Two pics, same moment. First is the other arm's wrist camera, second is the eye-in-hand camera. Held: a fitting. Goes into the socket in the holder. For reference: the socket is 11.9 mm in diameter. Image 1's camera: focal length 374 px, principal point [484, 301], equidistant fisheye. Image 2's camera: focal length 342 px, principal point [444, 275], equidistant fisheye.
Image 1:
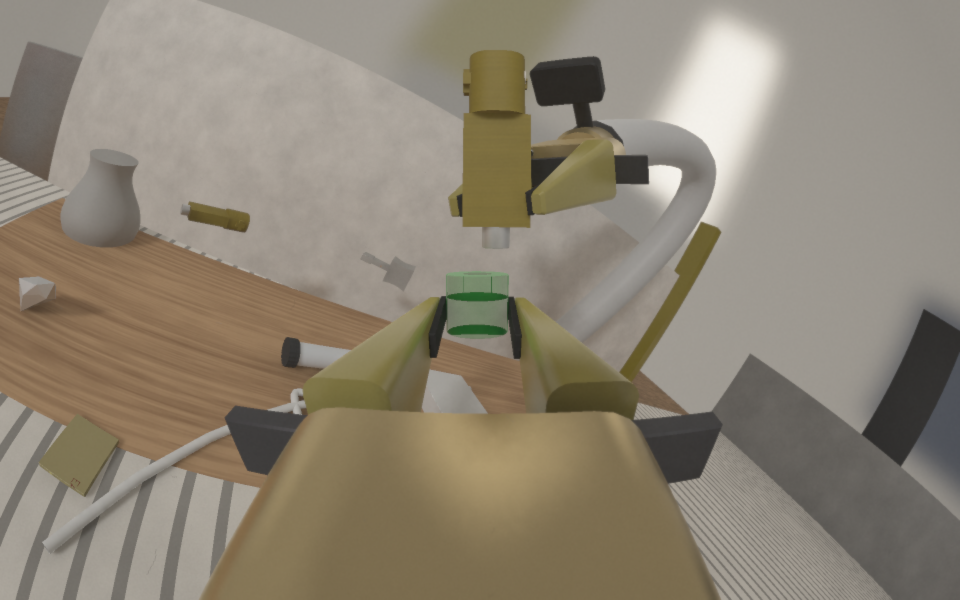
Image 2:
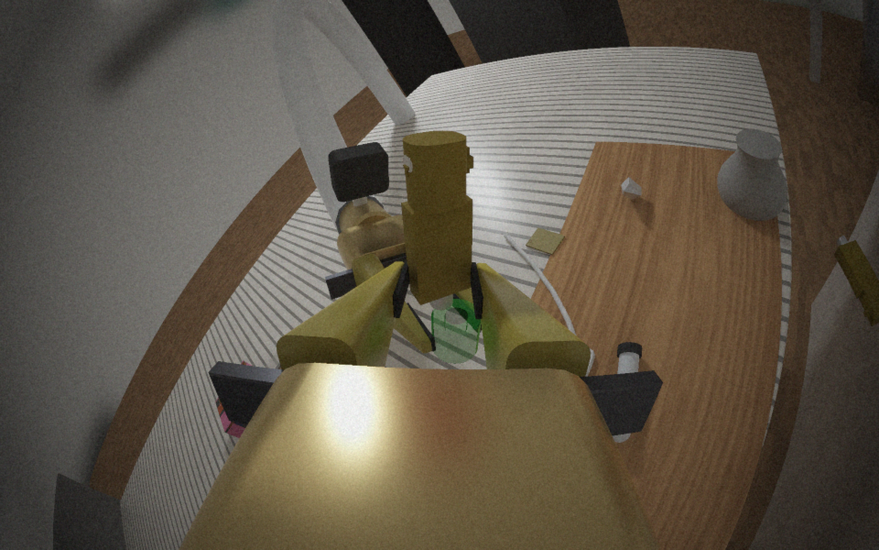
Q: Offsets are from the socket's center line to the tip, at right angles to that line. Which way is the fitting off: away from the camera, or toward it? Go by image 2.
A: toward
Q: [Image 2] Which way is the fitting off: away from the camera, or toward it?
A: toward
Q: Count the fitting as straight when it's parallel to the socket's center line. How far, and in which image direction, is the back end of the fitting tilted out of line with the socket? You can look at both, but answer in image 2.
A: 2° to the left
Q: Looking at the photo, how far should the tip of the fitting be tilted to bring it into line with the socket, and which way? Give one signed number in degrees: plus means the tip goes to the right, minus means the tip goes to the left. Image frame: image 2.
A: -2°
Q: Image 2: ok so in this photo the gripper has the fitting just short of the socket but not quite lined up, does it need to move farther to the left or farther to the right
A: farther to the right
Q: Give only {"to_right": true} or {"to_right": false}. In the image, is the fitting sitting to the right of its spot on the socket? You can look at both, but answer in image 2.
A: {"to_right": false}
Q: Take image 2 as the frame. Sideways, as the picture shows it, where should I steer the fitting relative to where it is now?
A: Further right
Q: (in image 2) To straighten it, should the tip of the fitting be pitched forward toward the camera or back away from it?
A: The tip should be pitched back away from the camera.
